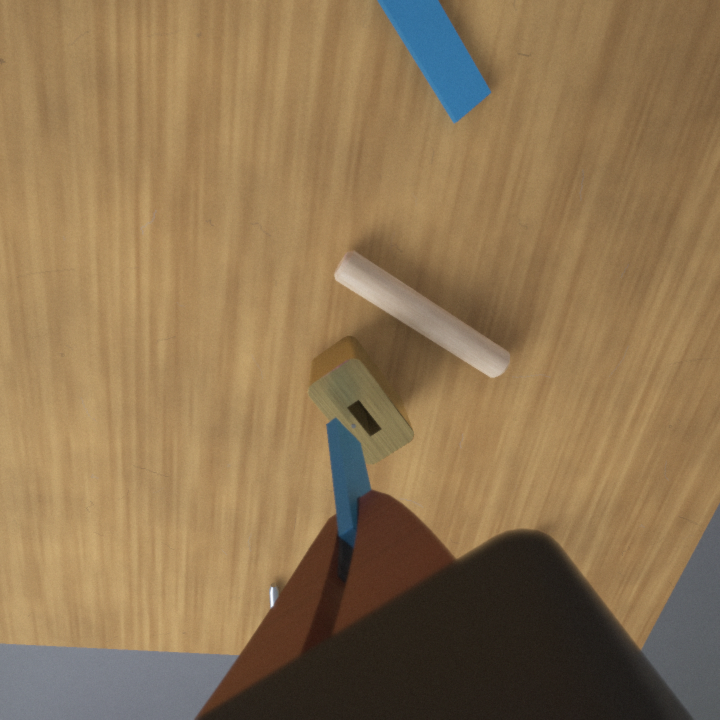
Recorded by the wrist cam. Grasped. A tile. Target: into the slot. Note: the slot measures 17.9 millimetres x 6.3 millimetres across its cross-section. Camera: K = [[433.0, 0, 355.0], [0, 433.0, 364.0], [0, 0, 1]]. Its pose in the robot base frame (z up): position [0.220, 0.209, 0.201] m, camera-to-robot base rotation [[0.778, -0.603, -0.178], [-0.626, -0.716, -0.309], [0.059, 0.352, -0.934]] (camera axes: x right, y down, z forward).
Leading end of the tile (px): (343, 433)
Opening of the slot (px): (364, 418)
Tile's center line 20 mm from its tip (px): (349, 464)
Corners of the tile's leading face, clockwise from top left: (326, 424), (335, 416), (360, 442), (351, 449)
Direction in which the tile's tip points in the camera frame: [-0.12, -0.42, 0.90]
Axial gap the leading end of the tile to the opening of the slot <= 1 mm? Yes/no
No
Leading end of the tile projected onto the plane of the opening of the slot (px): (342, 418)
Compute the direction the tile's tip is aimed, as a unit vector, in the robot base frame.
[-0.01, 0.10, -1.00]
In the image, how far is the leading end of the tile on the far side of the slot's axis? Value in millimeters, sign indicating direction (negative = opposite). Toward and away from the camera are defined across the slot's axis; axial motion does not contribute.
-1.1
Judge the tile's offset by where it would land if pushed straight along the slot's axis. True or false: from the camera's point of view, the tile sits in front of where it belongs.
True
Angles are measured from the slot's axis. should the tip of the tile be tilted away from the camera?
yes
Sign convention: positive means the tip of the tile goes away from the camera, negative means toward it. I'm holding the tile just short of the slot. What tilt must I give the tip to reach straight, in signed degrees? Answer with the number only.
4
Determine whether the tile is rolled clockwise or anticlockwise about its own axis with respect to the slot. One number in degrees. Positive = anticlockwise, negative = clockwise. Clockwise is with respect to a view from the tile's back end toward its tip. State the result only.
3
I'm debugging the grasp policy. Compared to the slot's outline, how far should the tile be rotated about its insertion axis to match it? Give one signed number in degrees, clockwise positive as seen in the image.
3°
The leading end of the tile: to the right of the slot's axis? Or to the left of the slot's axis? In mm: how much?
9.5 mm left
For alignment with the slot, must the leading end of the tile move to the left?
No
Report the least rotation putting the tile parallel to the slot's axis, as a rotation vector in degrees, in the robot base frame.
[-6, 0, 0]
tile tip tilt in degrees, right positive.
-3
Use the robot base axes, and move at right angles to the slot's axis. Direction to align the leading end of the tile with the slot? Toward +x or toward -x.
+x
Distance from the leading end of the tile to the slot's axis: 9.6 mm
